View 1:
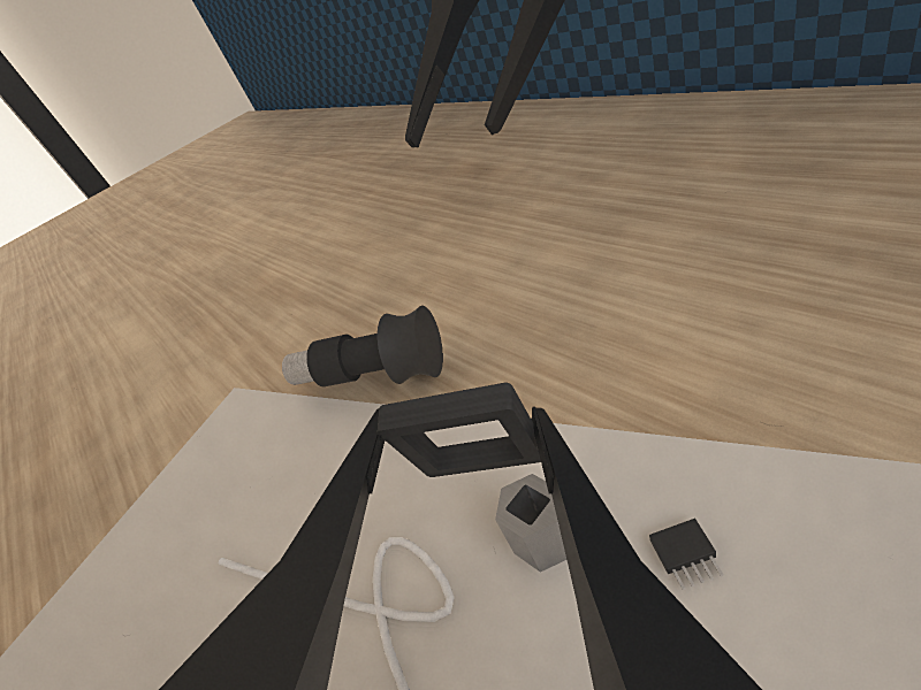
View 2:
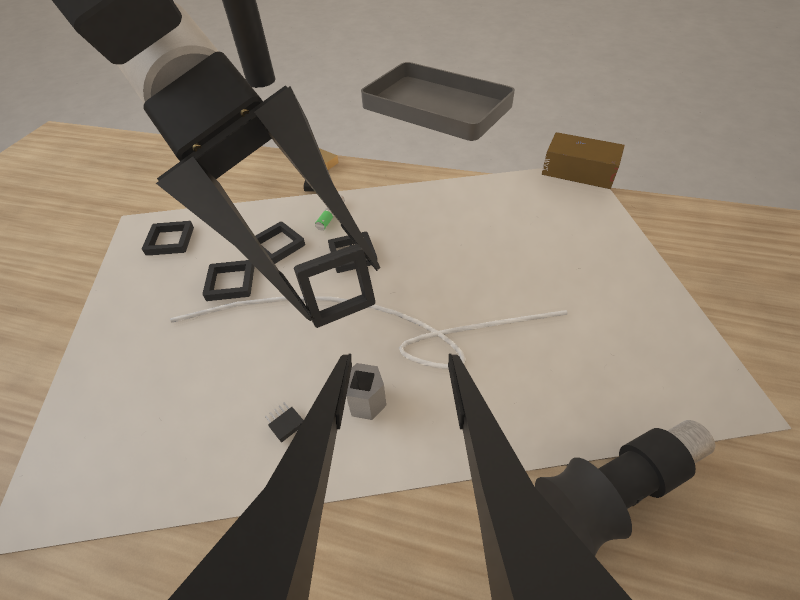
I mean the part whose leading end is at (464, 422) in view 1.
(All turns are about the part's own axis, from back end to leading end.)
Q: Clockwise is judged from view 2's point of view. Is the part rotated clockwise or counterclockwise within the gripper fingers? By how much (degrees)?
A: 19.7° clockwise
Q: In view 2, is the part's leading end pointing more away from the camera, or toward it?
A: toward
